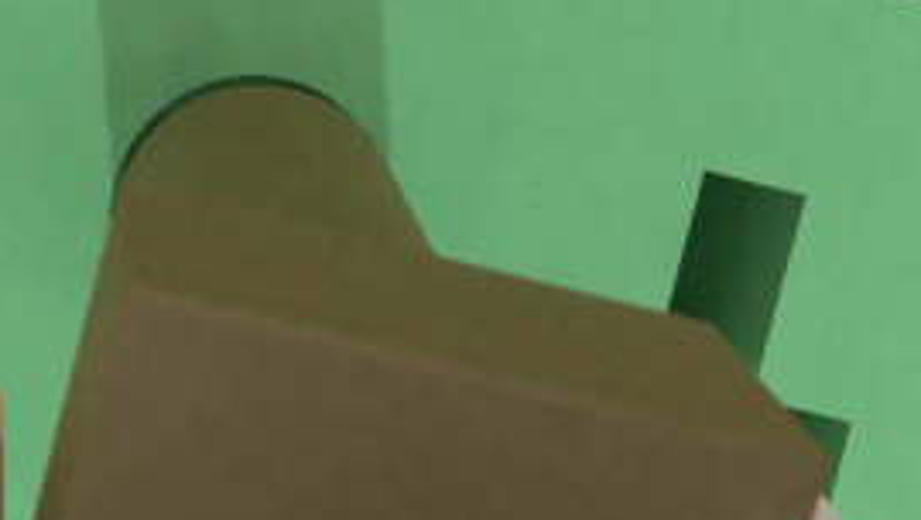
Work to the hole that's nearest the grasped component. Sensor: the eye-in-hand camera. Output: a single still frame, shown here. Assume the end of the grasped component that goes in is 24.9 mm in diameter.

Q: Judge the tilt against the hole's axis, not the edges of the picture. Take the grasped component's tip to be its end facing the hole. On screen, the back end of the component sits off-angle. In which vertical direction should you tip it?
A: Up
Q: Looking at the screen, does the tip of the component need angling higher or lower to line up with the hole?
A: Lower
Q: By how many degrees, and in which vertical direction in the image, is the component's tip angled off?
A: 5° up
